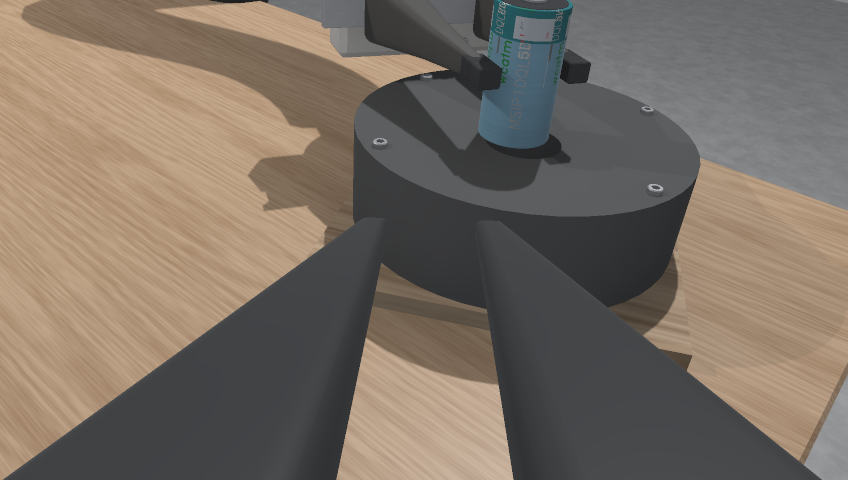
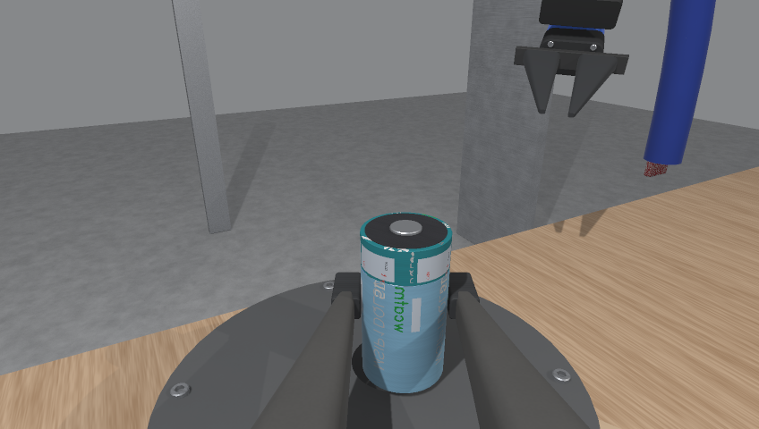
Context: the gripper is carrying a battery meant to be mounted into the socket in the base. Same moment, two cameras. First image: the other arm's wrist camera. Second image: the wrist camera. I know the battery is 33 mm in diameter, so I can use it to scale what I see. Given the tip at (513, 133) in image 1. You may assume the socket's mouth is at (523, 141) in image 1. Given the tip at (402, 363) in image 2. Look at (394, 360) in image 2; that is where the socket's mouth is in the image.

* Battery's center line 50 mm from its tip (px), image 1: (529, 26)
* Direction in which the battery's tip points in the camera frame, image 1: [-0.07, 0.83, 0.55]
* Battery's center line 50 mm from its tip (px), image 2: (405, 256)
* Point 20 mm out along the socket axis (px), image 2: (394, 321)
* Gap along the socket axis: 2 mm
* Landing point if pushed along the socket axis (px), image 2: (402, 368)
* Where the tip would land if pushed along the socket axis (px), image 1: (512, 137)
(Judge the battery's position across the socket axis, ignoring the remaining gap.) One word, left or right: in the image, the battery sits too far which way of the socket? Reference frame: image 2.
right
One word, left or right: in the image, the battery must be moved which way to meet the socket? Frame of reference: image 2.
left
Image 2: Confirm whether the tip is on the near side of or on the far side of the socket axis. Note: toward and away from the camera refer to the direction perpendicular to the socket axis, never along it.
Near side
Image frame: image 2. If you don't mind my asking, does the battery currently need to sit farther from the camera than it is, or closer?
farther
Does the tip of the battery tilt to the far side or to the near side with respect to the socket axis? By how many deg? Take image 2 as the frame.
0°
